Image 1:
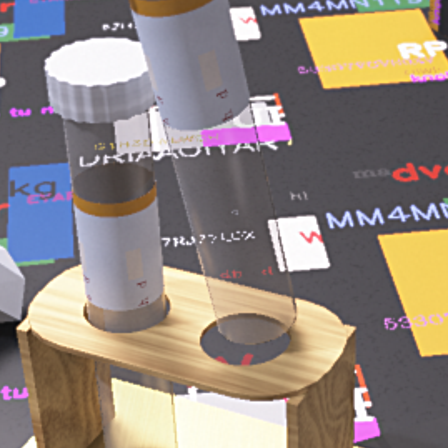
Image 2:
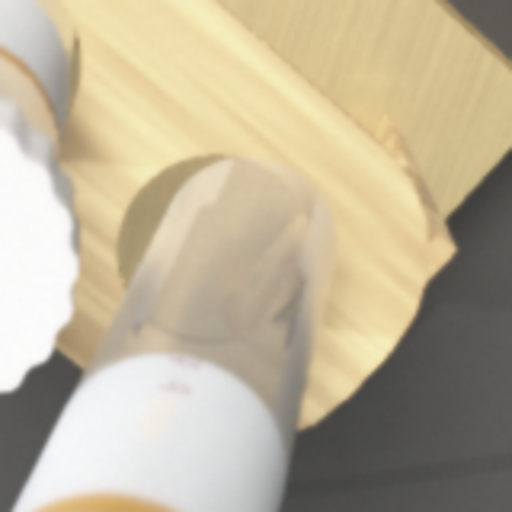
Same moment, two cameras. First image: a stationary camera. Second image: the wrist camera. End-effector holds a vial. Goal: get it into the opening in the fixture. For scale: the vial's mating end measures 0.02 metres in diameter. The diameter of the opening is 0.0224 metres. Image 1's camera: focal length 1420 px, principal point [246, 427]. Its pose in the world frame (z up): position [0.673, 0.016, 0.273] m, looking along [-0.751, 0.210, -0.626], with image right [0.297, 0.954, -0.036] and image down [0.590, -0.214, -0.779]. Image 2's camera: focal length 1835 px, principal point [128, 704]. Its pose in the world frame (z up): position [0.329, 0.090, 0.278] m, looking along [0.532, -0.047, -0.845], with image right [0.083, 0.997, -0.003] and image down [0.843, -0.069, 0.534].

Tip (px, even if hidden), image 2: [250, 243]
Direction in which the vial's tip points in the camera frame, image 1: [0.20, 0.74, 0.64]
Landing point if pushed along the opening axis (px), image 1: [258, 331]
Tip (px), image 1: [258, 321]
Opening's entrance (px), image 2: [213, 251]
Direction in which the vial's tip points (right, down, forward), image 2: [0.17, -0.53, 0.83]
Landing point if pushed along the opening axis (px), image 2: [248, 234]
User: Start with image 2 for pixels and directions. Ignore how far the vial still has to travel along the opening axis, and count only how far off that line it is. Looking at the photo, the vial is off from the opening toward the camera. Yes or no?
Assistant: Yes
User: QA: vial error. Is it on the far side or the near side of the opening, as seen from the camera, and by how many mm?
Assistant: Near side, 1 mm
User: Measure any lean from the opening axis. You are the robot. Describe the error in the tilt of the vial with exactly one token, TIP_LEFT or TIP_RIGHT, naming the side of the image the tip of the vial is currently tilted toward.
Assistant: TIP_RIGHT
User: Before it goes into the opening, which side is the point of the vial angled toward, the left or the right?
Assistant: It's angled toward the right.
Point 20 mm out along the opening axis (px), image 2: [220, 313]
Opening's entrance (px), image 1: [245, 338]
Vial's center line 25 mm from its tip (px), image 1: [237, 237]
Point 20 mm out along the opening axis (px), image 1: [241, 269]
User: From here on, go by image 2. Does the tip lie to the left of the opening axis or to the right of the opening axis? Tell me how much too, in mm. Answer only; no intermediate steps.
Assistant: 4 mm right
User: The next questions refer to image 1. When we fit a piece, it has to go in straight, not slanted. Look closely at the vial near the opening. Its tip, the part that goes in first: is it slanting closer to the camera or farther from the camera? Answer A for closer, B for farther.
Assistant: B
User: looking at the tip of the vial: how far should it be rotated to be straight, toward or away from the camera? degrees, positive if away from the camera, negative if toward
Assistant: -2°
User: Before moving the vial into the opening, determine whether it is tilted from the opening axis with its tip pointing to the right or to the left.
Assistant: Right
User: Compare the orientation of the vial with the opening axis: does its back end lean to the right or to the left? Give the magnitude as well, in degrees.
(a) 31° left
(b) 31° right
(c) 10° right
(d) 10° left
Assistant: d
